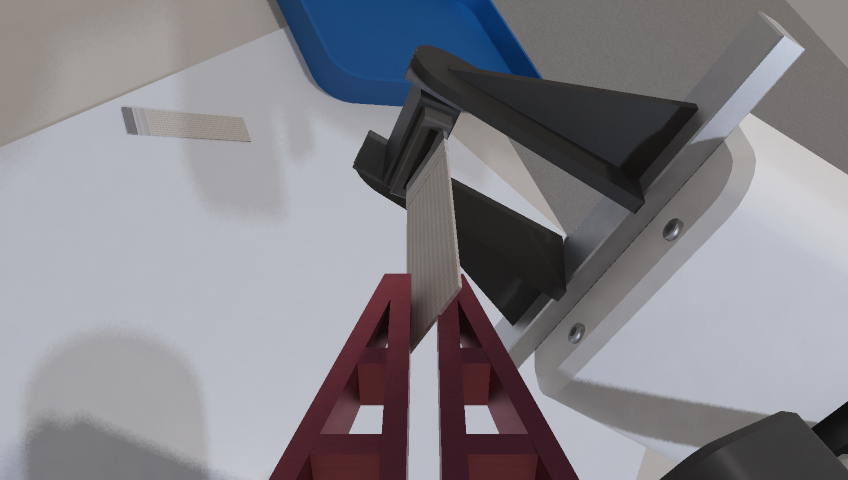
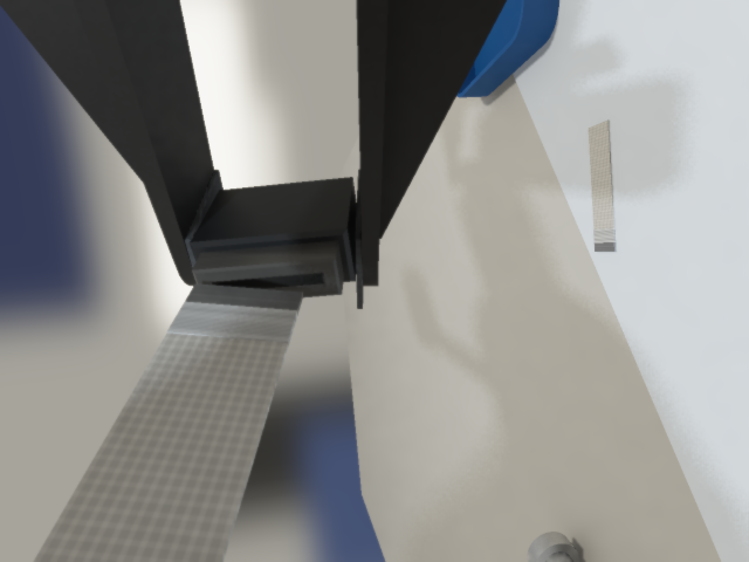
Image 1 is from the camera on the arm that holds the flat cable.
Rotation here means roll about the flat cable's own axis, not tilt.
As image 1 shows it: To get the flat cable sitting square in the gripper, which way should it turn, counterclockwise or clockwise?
Counterclockwise
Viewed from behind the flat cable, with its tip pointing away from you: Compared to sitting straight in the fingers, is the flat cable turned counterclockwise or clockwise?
Clockwise
